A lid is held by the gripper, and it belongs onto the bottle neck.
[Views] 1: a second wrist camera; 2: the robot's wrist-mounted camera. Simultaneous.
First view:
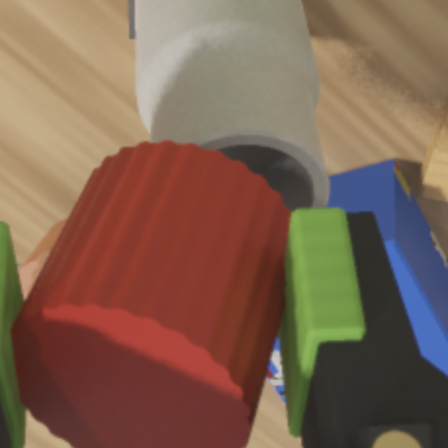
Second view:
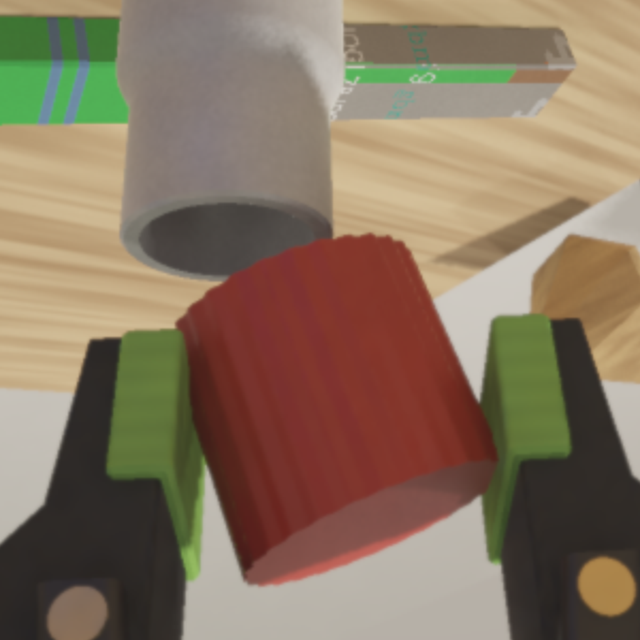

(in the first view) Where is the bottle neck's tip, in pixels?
(241, 199)
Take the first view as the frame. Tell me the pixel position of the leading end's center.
(190, 226)
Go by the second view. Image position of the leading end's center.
(293, 302)
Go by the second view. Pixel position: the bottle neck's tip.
(227, 241)
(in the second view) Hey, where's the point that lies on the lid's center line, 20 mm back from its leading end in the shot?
(362, 482)
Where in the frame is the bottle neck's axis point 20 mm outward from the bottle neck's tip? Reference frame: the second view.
(223, 429)
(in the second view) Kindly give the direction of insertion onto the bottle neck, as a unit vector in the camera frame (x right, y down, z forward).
[-0.06, -0.84, 0.53]
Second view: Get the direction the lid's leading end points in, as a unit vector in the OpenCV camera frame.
[-0.38, -0.79, 0.49]
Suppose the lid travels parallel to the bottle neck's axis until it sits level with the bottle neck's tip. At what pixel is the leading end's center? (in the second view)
(293, 247)
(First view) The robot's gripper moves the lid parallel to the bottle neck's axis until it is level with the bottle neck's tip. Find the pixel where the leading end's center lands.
(187, 189)
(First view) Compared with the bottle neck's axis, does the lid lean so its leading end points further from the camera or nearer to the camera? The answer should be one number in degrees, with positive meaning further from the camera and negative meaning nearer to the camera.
1
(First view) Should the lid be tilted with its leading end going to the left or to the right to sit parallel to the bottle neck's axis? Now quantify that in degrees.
Left, 19 deg
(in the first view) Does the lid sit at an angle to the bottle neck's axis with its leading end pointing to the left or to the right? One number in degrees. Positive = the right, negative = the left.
19
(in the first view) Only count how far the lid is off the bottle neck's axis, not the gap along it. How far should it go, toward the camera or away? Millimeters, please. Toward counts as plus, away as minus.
-2.7 mm
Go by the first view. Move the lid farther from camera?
Yes
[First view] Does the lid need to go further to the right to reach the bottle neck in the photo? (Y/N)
Y
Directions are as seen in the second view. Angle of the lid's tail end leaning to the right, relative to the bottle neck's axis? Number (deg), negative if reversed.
19
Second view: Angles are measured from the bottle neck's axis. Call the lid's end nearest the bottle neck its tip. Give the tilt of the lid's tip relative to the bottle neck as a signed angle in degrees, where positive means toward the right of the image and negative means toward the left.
-19°
